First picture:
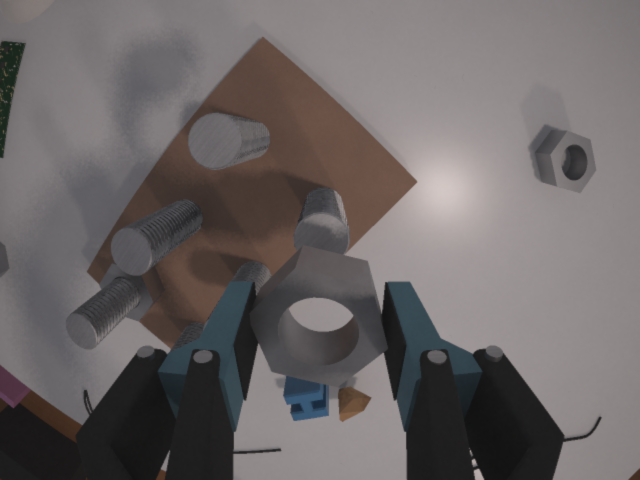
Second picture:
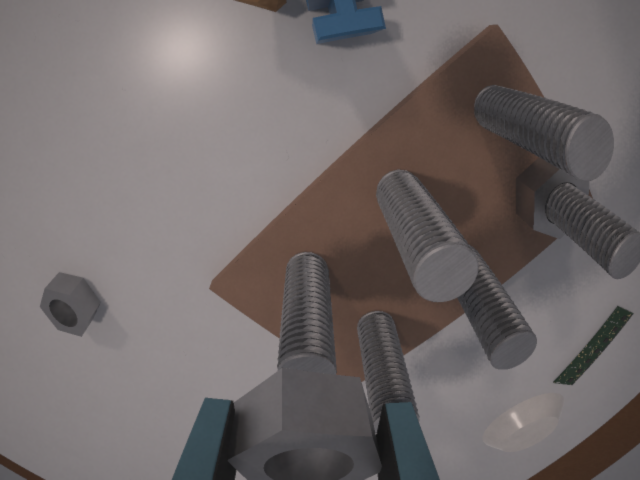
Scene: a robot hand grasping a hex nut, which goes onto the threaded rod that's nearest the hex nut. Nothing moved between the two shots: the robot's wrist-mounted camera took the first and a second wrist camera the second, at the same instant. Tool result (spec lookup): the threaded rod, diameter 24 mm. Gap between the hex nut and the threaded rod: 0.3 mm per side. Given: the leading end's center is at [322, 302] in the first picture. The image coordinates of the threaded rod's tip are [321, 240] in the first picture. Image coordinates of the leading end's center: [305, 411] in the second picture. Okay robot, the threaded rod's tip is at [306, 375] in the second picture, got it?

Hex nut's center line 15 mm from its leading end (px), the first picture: [319, 324]
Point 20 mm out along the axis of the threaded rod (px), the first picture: [320, 255]
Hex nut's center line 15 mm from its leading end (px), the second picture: [307, 452]
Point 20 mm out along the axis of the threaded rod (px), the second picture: [306, 417]
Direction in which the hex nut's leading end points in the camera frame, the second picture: [-0.07, -0.46, 0.89]
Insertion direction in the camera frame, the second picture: [-0.03, -0.48, 0.87]
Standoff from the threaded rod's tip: 27.3 mm
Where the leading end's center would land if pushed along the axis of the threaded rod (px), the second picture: [305, 349]
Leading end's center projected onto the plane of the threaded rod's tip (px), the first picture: [323, 273]
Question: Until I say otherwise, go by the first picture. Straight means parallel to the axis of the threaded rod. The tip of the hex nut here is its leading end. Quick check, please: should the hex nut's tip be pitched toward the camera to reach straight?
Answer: No
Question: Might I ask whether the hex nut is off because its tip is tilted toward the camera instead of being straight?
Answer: Yes
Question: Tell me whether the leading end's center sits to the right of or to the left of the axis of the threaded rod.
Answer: Right
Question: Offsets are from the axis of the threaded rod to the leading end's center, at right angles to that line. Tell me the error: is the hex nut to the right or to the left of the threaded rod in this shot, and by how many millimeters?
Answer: To the right, 1.1 millimeters
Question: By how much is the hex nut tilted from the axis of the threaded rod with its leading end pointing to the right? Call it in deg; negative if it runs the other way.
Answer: 3
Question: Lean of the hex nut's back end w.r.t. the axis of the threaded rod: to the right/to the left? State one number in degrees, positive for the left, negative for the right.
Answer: 3
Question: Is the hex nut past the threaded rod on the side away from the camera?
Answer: Yes
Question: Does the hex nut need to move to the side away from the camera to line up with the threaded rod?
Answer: No
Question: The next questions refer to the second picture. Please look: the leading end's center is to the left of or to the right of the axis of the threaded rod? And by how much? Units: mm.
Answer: Left, 0.5 mm
